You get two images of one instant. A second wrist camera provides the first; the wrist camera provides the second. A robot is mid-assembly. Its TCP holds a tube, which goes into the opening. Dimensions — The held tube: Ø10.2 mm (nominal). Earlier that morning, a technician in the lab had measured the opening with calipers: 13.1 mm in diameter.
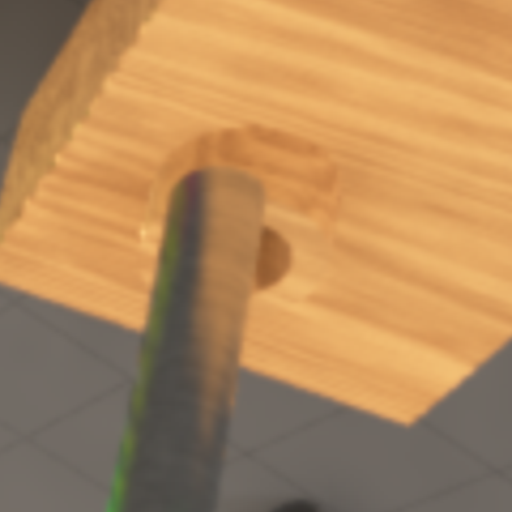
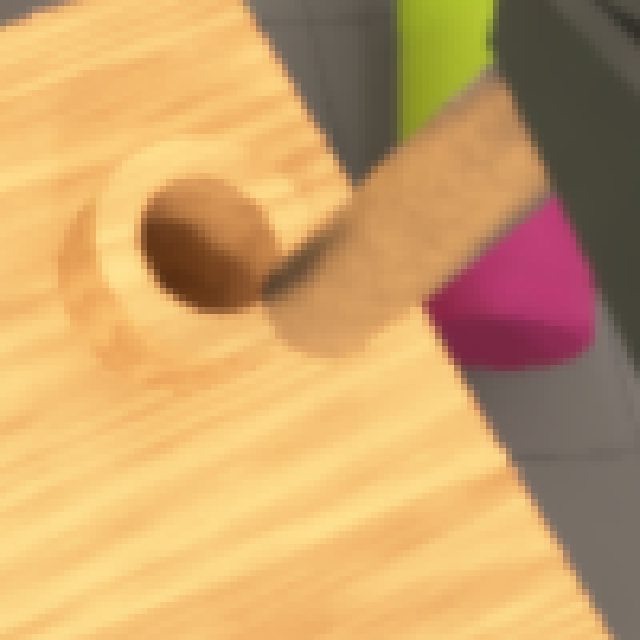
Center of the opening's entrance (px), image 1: (231, 258)
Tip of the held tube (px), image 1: (217, 198)
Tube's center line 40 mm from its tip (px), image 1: (168, 473)
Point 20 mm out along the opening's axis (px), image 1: (206, 385)
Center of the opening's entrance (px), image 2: (209, 245)
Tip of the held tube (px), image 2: (319, 305)
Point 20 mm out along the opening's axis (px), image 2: (291, 167)
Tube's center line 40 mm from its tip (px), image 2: (510, 141)
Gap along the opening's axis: 1 mm
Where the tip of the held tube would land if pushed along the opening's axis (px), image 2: (316, 307)
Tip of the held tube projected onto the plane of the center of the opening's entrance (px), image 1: (218, 194)
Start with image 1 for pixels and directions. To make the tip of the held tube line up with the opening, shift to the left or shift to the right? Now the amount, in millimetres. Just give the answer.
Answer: Right, 3 mm
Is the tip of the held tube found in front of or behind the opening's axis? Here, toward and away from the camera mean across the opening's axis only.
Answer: In front
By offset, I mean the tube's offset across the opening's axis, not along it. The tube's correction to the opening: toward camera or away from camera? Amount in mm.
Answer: Away from camera, 10 mm.
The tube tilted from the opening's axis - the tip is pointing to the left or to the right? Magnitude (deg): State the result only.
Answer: Left, 1 degree
